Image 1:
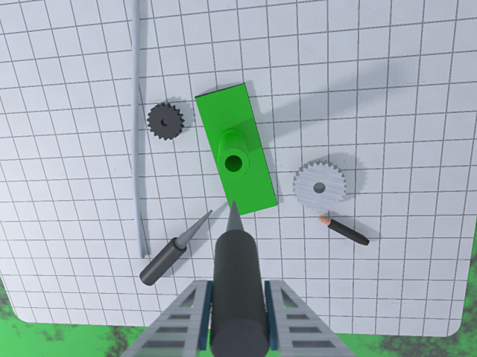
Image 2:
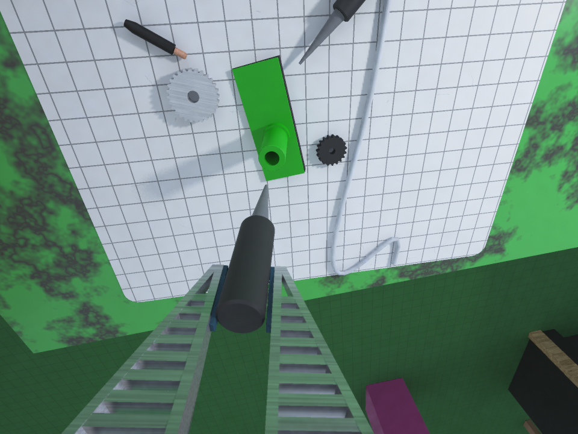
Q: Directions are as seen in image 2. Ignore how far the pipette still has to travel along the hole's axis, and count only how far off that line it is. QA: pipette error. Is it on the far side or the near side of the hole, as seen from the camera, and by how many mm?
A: Near side, 5 mm
